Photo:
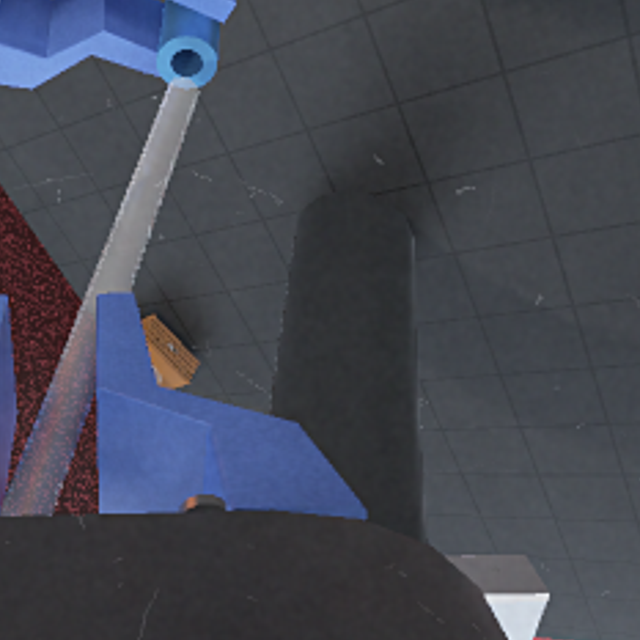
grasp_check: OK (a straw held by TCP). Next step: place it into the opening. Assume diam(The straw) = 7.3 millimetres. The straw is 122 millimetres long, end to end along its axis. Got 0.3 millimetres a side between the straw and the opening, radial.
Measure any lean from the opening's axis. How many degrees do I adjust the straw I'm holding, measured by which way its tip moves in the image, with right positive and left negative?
-9°
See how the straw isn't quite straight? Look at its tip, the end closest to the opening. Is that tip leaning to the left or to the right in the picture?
Right
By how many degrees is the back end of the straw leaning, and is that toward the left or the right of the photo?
9°, toward the left.
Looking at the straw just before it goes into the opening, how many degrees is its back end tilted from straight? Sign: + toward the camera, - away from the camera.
+2°
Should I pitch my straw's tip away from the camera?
No.
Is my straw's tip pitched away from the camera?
Yes.
